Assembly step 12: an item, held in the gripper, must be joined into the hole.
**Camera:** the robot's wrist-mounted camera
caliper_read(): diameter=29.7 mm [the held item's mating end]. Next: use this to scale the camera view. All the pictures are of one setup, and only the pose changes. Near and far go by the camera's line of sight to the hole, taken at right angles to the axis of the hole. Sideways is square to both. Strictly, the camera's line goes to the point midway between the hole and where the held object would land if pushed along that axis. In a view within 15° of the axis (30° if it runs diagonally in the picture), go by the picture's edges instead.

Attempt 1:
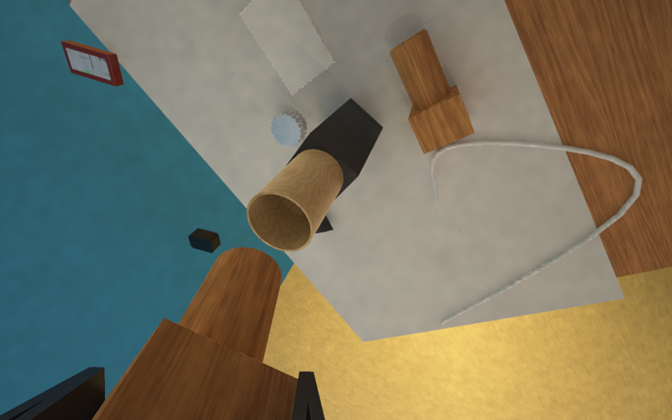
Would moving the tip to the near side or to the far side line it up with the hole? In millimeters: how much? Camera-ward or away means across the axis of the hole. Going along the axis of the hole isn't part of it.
Near side, 4.2 mm
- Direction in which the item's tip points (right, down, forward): [-0.02, -0.45, 0.89]

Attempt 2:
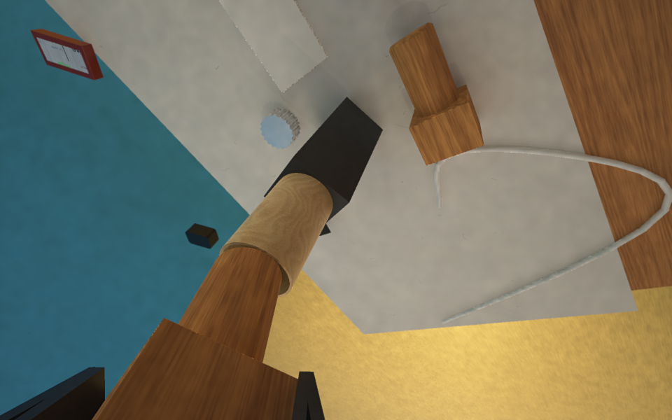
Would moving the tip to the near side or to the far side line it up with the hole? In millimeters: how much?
Far side, 5.1 mm
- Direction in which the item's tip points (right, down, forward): [-0.02, -0.45, 0.89]

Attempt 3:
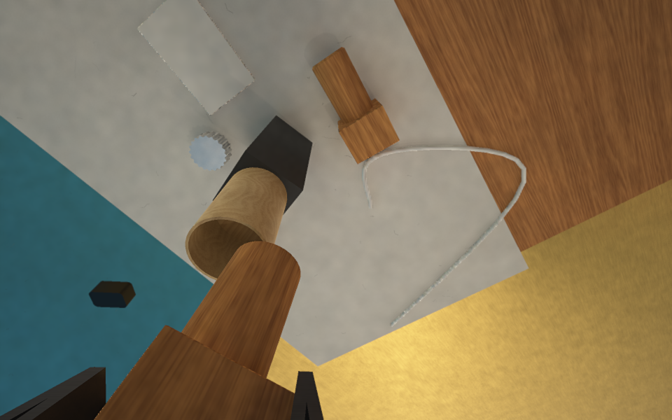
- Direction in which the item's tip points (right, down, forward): [0.14, -0.52, 0.84]
